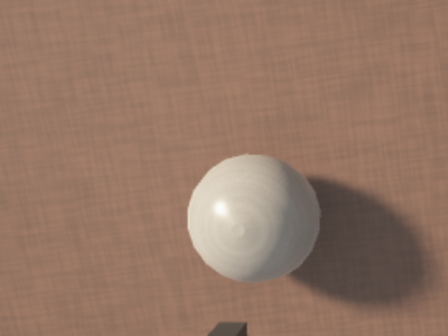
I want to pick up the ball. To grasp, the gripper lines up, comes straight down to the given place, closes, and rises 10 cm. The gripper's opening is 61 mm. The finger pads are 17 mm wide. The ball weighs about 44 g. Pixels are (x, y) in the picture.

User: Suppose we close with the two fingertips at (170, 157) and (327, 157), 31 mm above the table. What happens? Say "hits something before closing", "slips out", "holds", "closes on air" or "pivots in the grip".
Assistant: slips out
